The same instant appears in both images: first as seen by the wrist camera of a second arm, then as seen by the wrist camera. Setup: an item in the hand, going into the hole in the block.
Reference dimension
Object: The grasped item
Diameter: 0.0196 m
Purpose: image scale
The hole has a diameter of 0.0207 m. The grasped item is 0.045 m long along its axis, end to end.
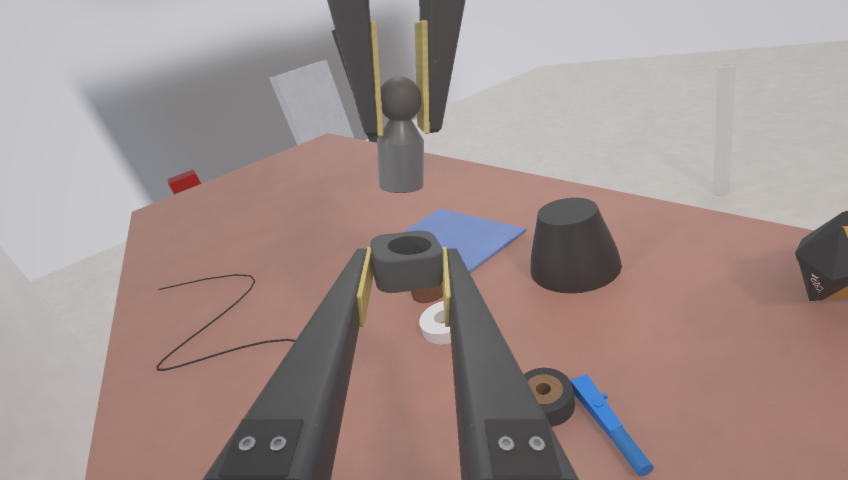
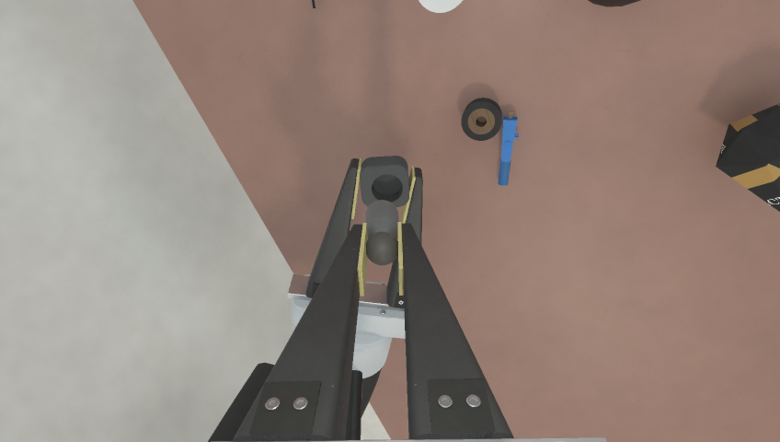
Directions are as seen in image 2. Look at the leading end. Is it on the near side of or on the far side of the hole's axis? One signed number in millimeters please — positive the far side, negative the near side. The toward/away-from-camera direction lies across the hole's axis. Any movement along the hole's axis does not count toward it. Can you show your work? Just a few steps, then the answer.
Image 2: leading end at (381, 214), hole at (387, 188)
Image 1: leading end at (401, 186), hole at (409, 245)
Let g be the gap along the axis, d the offset away from image 2's camera, and s the offset to the right in image 2
s ≈ -2.8 mm
In image 2 it looks 15.1 mm out along the axis: 0.44 g + 0.9 d + 0.01 s = 15.1
In image 1 it looks 25.6 mm out along the axis: 0.91 g - 0.42 d + 0.03 s = 25.6
Solving: g = 29.4 mm, d = 2.5 mm
Answer: +2.5
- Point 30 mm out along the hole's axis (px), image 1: (407, 183)
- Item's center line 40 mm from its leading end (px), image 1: (399, 89)
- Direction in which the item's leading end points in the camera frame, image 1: [-0.01, 0.91, 0.41]
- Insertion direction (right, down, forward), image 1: [0.02, 0.91, 0.41]
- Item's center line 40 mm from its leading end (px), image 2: (382, 252)
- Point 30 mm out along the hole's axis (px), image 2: (386, 211)
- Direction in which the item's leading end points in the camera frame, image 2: [-0.02, -0.51, 0.86]
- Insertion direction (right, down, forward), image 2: [0.01, -0.51, 0.86]
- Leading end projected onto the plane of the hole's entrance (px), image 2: (382, 192)
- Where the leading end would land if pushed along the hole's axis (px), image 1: (404, 247)
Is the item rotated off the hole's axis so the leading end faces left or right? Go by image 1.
Left
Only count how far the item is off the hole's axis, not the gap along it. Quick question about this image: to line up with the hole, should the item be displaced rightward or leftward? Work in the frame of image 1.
It should be displaced rightward.
